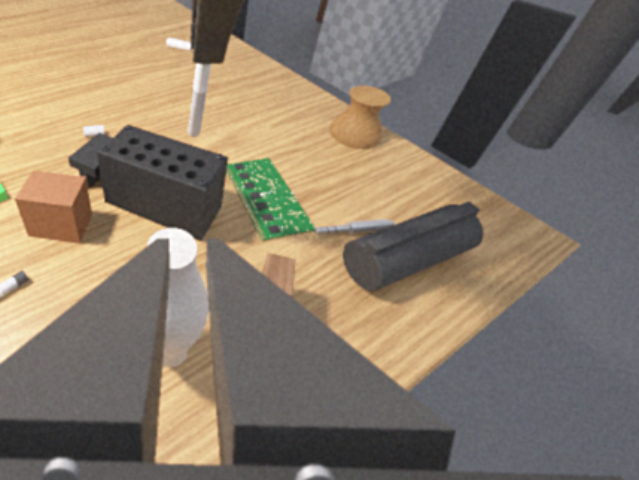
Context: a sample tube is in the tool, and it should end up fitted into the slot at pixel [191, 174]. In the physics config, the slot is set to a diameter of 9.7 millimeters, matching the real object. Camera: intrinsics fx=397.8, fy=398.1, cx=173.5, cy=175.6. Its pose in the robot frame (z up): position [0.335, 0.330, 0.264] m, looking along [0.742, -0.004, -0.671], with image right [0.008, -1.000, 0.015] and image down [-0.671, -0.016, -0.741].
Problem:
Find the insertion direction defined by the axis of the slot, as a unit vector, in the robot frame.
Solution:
[0.00, 0.00, -1.00]
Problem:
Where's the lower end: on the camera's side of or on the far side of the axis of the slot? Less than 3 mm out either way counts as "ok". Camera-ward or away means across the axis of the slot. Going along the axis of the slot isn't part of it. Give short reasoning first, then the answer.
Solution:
Lower end at [194, 133], slot at [191, 174]
Gap along the axis ≈ 43.9 mm
Pushed straight in, it lands at [191, 180]
Its miss has a component of 5.8 px towards the camera
Scale that way ≈ 0.89 px/mm
Offset = 5.8 / 0.89 = 6.5 mm
Answer: Camera's side
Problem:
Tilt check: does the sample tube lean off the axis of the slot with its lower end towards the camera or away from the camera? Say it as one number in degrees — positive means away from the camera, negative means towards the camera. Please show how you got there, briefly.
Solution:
Lower end at [194, 133]
50 mm back along its center line: [202, 71]
If it were straight, that would be at [198, 64]
The difference has a component of 5.5 px towards the camera
At about 0.8 px/mm, that's 5.5 / 0.8 = 6.9 mm
Its top leans asin(6.9 / 50) = 8° that way, so its lower end points away from the camera
Answer: 8
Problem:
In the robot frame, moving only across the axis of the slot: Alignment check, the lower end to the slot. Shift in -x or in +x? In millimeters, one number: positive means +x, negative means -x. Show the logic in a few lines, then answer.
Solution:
Move right ≈ -0.2 mm, along [-0.06, -1.00, 0.00]
Move away from the camera ≈ 6.6 mm, along [1.00, -0.06, 0.00]
x: -0.2 × -0.06 + 6.6 × 1.0 = 6.6 mm
Answer: 6.6
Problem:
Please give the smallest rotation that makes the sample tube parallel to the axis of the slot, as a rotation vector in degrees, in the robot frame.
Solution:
[-3, 8, 0]
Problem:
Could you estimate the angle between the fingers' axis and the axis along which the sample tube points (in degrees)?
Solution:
0 degrees
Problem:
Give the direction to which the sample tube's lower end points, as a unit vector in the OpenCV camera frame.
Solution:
[-0.07, 0.64, 0.77]
